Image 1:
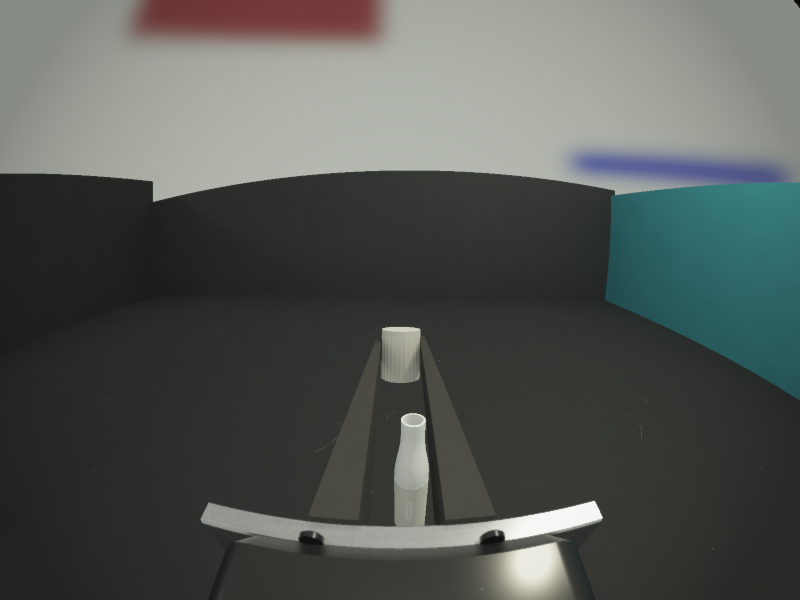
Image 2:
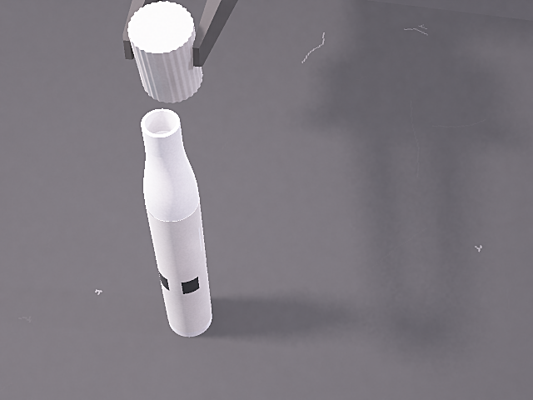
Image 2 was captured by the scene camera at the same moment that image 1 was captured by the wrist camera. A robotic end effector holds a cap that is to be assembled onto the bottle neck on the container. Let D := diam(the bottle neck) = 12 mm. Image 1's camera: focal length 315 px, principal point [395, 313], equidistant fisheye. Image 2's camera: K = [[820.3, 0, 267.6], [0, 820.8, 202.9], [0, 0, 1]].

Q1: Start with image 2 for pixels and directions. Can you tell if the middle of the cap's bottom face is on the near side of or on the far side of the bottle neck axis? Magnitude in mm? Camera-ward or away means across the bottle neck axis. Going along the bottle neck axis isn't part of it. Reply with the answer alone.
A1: 4.0 mm to the near side

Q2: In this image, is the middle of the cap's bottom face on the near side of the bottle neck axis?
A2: Yes

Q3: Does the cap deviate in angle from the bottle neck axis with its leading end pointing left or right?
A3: Right

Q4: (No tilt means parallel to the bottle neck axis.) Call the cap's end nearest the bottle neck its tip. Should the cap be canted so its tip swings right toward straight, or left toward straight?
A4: Left

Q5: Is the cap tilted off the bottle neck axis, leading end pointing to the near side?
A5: No

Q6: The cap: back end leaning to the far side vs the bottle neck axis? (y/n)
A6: No

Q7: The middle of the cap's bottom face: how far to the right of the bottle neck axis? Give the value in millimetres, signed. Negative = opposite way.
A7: +5.3

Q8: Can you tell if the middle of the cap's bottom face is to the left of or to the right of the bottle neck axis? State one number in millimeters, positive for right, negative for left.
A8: +5.3
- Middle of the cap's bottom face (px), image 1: [400, 377]
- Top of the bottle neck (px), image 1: [413, 419]
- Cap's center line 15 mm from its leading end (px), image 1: [400, 345]
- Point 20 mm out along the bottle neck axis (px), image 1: [414, 383]
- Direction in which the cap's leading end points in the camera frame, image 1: [-0.01, 1.00, 0.08]
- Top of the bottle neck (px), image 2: [160, 122]
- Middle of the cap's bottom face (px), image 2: [172, 77]
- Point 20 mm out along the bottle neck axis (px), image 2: [153, 75]
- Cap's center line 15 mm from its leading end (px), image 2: [164, 44]
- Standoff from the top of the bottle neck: 21.9 mm
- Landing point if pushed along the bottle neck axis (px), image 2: [179, 129]
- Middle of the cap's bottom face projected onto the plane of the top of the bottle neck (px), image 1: [400, 417]

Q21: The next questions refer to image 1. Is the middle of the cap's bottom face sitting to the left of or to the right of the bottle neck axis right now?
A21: Left

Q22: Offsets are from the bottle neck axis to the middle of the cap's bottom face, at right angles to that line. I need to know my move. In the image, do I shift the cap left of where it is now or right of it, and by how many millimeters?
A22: Right of it, 6.4 mm
